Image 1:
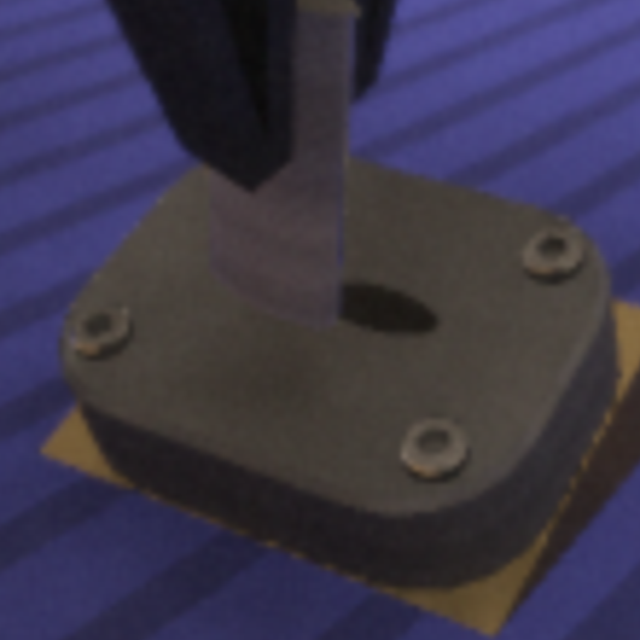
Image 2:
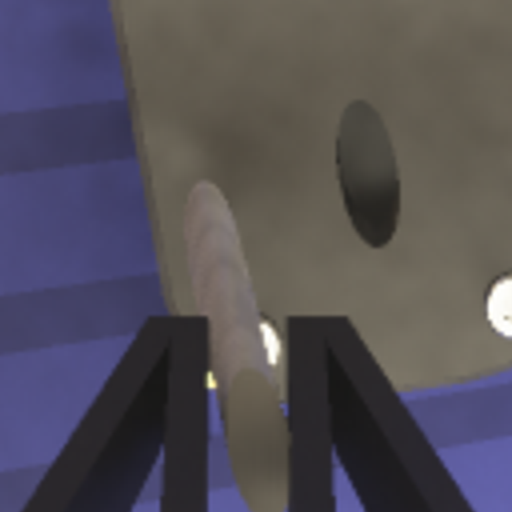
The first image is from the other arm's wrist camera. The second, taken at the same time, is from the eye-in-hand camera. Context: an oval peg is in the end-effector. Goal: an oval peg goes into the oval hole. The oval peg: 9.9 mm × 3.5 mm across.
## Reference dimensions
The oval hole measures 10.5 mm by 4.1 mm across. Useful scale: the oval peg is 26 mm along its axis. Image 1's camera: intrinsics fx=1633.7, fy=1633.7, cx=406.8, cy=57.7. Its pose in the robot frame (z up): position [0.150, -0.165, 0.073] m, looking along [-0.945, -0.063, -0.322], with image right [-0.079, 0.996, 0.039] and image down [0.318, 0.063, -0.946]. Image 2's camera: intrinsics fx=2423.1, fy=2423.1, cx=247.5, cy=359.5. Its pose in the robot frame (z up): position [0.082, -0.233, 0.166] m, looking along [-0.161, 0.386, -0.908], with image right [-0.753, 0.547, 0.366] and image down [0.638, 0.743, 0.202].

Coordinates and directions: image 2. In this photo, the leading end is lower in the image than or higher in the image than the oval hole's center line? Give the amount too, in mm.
2.3 mm lower

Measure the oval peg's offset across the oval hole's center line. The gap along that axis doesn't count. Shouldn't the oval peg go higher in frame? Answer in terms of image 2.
Yes

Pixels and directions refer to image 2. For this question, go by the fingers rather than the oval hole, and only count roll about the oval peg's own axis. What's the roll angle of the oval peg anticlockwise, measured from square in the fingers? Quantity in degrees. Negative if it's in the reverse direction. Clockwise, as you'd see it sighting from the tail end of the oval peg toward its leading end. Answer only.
8

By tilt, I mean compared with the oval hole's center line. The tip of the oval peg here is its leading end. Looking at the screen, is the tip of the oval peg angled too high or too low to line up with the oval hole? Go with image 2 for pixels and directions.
Too high

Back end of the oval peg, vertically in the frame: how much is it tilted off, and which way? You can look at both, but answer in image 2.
10°, down

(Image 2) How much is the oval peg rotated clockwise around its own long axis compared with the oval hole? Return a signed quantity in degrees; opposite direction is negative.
1

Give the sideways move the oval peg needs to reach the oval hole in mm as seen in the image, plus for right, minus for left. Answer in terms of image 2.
+10.0 mm

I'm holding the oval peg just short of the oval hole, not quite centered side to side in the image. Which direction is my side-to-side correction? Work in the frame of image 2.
Rightward.

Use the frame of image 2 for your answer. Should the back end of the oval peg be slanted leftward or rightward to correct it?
It should be slanted leftward.

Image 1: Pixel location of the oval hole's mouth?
[376, 307]

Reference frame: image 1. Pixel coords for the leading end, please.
[273, 292]

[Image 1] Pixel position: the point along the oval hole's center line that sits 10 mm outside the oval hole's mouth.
[350, 214]

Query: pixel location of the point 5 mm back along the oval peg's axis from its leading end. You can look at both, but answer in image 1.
[274, 238]

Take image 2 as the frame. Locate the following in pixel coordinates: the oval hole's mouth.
[368, 174]

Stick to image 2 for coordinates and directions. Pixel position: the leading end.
[213, 251]

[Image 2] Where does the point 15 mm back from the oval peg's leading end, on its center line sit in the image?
[238, 358]

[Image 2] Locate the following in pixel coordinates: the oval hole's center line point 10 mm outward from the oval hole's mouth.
[369, 207]

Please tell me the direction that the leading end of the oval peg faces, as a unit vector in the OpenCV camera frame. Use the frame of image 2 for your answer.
[-0.11, -0.45, 0.88]

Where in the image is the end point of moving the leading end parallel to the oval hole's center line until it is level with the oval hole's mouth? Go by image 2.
[223, 206]

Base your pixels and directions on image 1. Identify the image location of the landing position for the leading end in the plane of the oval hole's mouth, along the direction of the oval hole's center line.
[313, 413]
